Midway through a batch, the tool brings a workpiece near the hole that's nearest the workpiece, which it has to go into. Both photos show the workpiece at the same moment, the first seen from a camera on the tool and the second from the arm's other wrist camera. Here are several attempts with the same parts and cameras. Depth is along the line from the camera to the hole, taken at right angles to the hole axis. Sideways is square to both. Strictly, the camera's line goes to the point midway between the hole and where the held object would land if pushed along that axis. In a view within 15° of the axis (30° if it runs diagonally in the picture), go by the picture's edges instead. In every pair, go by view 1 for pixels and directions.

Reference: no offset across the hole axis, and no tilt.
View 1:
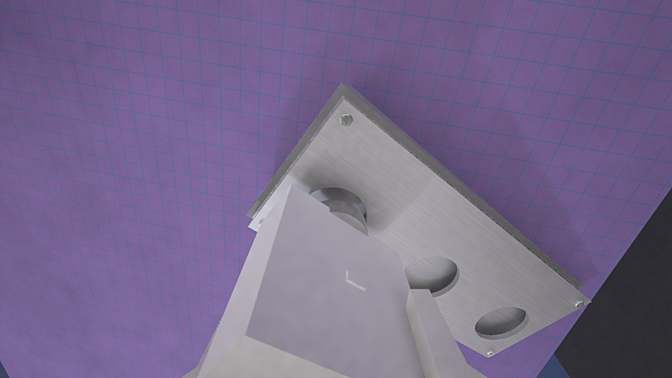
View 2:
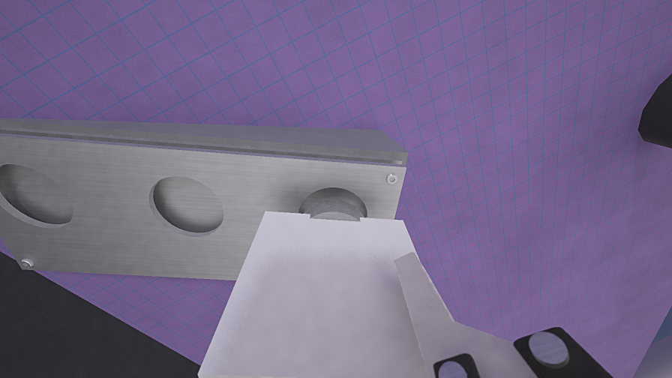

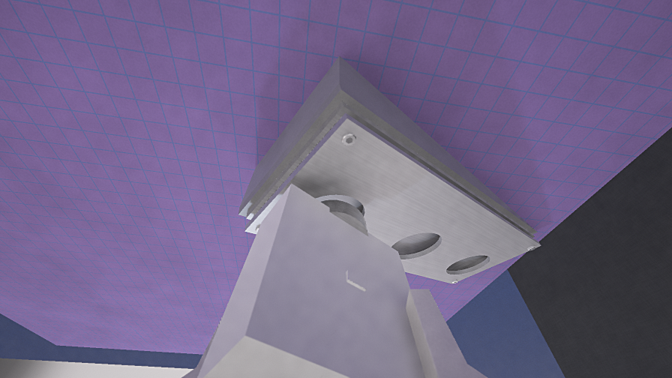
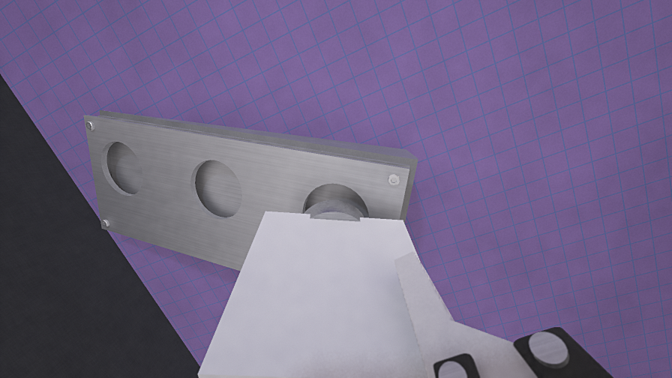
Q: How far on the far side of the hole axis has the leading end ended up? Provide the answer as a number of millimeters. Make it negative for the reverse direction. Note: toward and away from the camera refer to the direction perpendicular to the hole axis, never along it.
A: -2.3
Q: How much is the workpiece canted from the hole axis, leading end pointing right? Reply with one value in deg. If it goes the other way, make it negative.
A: 5
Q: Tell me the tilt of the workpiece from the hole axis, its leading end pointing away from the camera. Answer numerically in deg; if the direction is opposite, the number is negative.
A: 21
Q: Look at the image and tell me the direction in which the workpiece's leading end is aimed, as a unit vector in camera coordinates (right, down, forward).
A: [-0.01, -0.48, 0.88]

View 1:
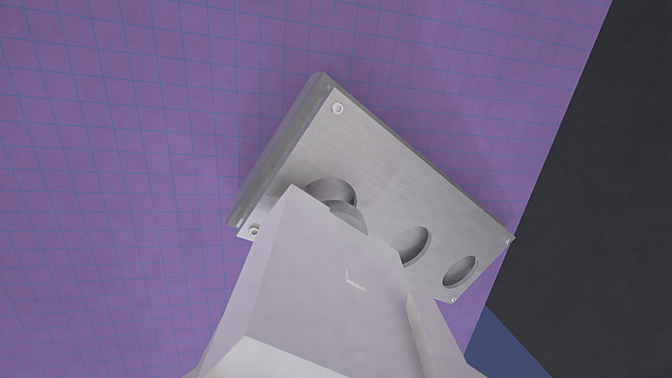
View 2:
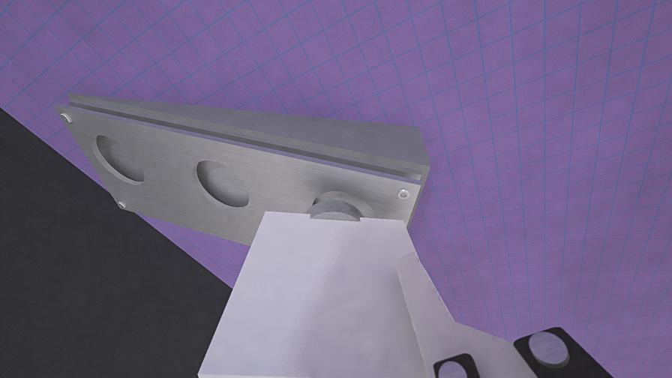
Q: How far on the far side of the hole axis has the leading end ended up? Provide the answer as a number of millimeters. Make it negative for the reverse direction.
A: 3.5
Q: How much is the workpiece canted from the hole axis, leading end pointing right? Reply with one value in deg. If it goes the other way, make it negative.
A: 17
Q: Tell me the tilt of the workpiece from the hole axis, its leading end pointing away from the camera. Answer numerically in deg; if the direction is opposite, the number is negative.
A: 9
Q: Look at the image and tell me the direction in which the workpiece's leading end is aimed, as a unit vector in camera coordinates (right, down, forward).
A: [-0.01, -0.48, 0.88]

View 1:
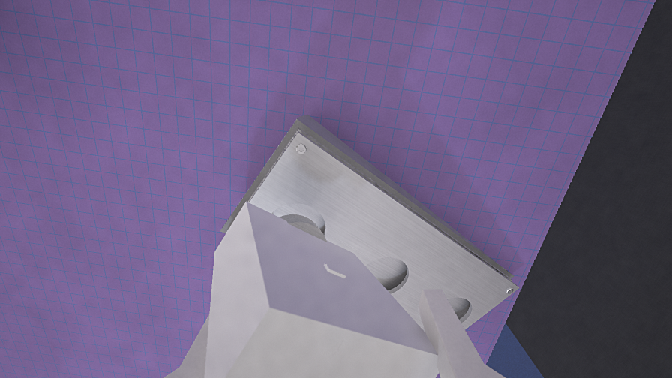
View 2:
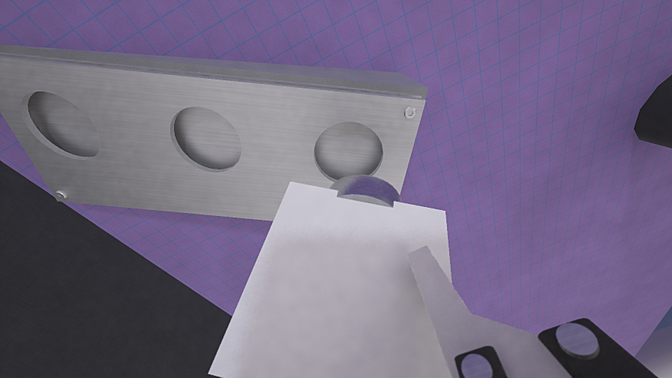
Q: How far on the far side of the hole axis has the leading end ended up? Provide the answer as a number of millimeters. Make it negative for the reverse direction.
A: -9.2
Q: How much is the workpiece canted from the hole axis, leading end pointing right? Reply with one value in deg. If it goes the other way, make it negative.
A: -15
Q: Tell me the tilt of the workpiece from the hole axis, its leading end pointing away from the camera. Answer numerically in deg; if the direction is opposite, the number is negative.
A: 11
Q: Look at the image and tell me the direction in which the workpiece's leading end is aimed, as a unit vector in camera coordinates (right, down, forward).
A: [-0.38, -0.27, 0.88]
